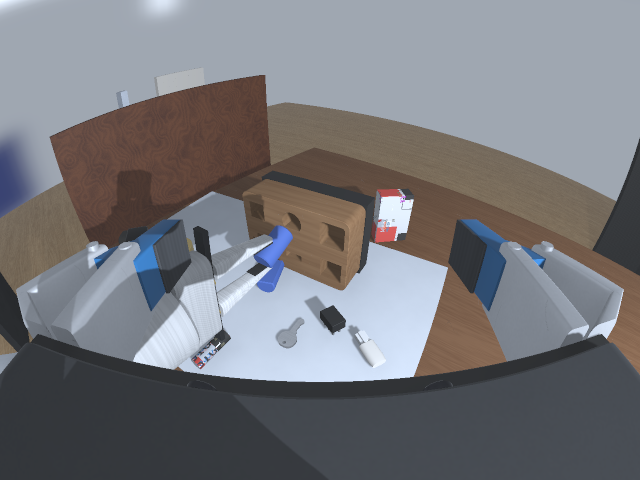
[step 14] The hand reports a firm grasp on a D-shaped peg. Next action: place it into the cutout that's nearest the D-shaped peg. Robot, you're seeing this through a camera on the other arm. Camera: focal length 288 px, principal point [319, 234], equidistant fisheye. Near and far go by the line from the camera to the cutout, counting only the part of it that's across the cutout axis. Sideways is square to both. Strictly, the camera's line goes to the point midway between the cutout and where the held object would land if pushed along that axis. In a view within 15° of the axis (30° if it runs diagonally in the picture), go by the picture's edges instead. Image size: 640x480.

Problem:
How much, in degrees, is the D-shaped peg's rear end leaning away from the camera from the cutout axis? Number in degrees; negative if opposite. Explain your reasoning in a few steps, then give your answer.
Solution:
Tip at [284, 232]
30 mm back along its center line: [269, 252]
If it were straight, that would be at [267, 246]
The difference has a component of 3.6 px away from the camera
At about 0.53 px/mm, that's 3.6 / 0.53 = 6.8 mm
Its rear end leans asin(6.8 / 30) = 13° that way, so its tip points toward the camera
Answer: +13
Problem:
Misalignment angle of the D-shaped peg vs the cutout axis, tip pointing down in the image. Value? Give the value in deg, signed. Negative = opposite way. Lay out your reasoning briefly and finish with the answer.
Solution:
Tip at [284, 232]
30 mm back along its center line: [269, 252]
If it were straight, that would be at [267, 246]
The difference has a component of 5.6 px down in the image
At about 0.93 px/mm, that's 5.6 / 0.93 = 6.0 mm
Its rear end leans asin(6.0 / 30) = 12° that way, so its tip points up in the image
Answer: -12
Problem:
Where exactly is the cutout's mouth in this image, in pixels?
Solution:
[291, 222]
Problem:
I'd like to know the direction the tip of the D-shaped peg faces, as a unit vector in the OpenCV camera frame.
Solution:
[0.49, -0.73, 0.48]
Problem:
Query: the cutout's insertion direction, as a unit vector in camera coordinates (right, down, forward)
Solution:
[0.51, -0.51, 0.70]
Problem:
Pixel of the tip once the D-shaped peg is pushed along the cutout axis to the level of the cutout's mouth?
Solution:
[294, 223]
